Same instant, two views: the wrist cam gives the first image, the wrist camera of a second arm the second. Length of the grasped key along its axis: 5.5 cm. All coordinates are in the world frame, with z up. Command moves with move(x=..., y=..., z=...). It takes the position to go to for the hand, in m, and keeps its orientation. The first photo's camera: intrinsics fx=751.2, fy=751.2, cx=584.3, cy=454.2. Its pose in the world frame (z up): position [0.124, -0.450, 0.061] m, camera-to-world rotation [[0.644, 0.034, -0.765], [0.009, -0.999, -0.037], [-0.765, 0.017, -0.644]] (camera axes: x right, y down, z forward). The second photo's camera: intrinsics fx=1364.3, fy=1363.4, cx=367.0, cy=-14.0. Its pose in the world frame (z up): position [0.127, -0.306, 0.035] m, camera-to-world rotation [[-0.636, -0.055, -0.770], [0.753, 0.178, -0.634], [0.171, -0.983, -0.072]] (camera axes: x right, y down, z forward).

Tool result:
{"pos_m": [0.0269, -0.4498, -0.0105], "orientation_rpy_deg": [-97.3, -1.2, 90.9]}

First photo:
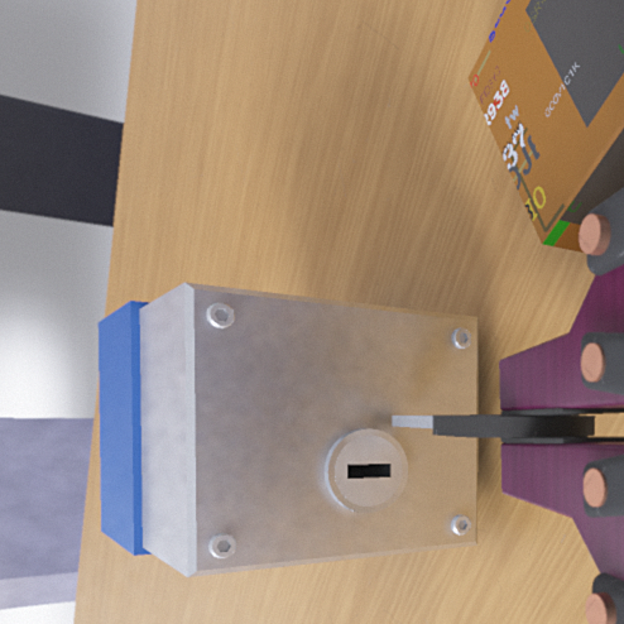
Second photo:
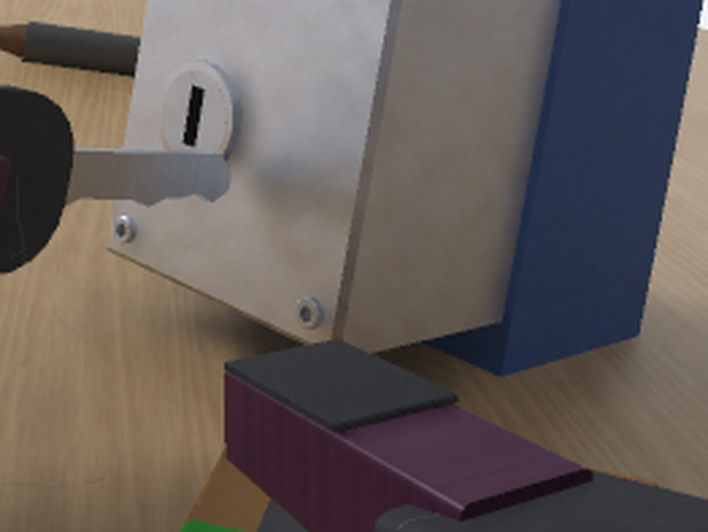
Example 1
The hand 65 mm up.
move(x=0.0269, y=-0.4498, z=0.0545)
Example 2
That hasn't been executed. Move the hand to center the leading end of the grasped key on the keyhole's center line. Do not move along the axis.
move(x=0.0269, y=-0.4603, z=-0.0030)
